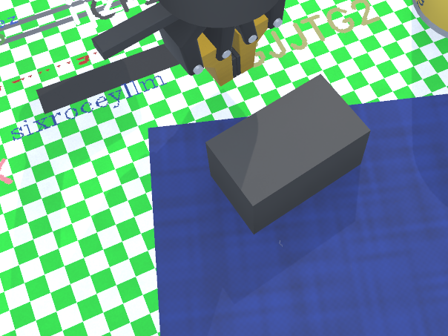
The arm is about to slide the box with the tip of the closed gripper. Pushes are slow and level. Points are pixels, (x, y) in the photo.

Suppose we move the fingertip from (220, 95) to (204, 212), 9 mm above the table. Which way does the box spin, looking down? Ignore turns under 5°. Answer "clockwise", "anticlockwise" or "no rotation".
anticlockwise
